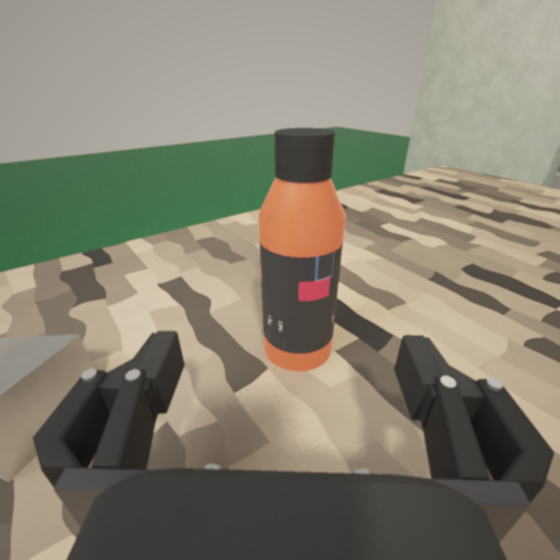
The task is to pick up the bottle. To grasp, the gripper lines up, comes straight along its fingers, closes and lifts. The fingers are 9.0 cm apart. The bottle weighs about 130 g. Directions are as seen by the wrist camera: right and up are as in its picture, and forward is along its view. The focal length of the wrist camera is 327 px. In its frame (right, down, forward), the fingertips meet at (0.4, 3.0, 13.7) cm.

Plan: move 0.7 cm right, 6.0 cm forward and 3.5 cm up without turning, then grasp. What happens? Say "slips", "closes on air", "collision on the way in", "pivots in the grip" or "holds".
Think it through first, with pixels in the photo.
Open fingertips: (224, 269) and (373, 271)
Their height above the table: 5.6 cm
Way in: clear.
The fingers overlap it by 2.8 cm from their tips.
Width at the pads: 4.4 cm
Once gripped, the pads press on it head-on.
Weight: about 130 g
Center of mass: (300, 272)
The pads can hold that.
Answer: holds

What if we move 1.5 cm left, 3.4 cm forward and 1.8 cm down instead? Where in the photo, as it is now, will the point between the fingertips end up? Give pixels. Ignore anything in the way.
(257, 371)

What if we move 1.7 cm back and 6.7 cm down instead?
(289, 544)

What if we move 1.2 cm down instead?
(288, 379)

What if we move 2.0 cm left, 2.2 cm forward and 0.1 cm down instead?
(245, 342)

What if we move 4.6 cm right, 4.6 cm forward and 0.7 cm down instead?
(369, 345)

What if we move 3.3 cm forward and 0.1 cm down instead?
(286, 338)

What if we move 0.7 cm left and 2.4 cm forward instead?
(273, 340)

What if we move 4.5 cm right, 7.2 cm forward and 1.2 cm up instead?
(356, 306)
